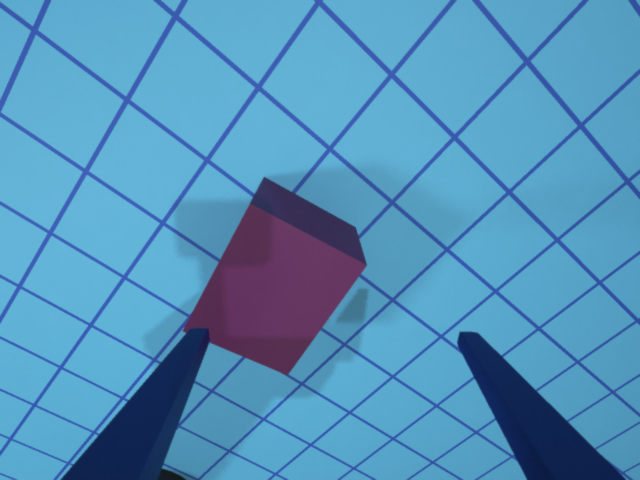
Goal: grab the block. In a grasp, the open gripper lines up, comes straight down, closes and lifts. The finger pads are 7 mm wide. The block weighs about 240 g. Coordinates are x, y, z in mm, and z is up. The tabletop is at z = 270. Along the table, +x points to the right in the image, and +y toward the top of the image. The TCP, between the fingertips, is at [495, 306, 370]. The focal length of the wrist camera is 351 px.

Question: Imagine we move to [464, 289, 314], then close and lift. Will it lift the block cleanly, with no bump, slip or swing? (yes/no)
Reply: yes

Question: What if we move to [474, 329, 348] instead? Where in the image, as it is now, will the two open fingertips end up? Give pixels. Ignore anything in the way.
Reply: [163, 251] and [395, 255]

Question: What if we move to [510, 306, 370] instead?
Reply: [250, 333] and [498, 336]
